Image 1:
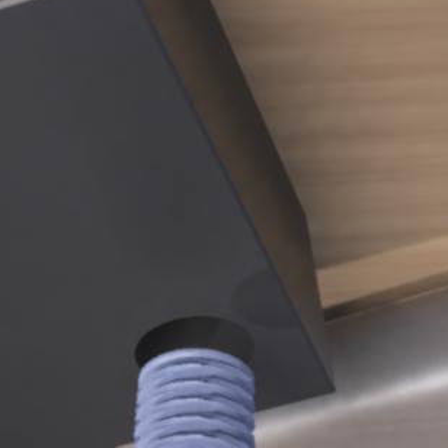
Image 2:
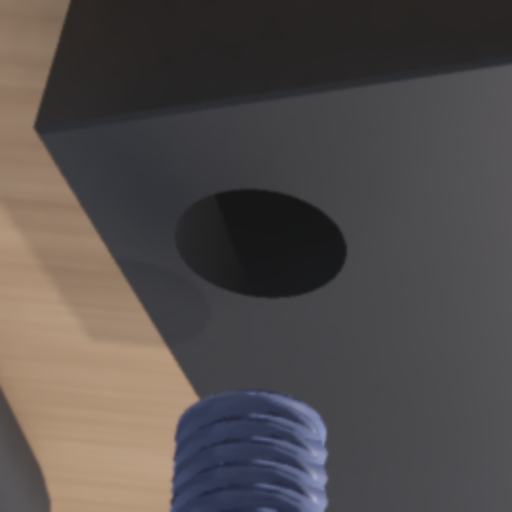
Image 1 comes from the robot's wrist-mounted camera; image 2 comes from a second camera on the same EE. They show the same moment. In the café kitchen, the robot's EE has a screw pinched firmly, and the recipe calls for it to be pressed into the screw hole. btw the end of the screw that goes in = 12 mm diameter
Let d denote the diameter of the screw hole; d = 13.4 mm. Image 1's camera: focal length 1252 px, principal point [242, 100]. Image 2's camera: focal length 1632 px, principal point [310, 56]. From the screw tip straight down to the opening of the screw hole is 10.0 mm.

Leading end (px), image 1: [196, 378]
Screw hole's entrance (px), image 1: [194, 351]
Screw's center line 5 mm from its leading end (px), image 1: [195, 423]
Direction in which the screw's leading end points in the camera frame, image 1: [0.00, -0.70, 0.71]
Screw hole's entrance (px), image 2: [260, 245]
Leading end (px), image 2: [250, 428]
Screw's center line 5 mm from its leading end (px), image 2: [249, 486]
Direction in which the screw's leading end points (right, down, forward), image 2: [0.00, -0.70, 0.71]
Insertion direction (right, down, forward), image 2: [0.09, -0.70, 0.71]
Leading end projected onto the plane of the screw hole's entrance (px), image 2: [265, 322]
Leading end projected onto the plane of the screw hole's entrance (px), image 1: [190, 298]

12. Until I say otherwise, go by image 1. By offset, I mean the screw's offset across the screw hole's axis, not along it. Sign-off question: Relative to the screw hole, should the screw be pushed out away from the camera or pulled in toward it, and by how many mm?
Out away from the camera, 10 mm

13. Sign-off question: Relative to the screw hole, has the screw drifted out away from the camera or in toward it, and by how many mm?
In toward the camera, 10 mm

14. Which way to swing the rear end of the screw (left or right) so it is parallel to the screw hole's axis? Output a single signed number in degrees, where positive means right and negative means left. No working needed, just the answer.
5
